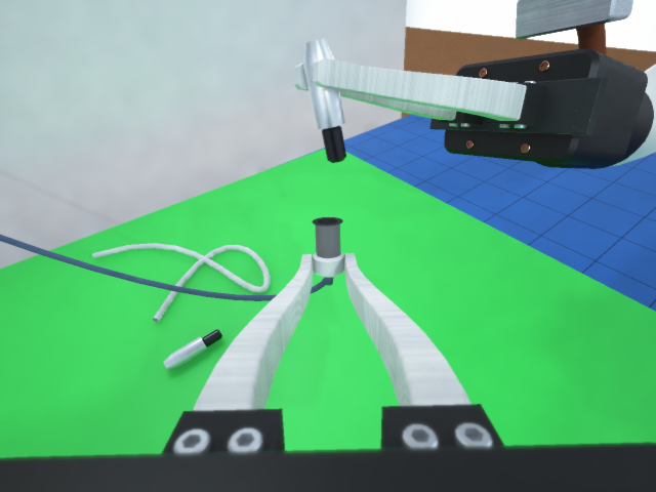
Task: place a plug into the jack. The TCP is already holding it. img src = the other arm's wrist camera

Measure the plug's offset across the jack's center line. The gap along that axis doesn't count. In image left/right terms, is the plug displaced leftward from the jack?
No
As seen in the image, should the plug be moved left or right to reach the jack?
Left
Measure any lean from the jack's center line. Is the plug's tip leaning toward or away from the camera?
It's leaning away from the camera.
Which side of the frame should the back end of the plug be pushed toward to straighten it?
Right
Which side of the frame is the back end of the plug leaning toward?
Left
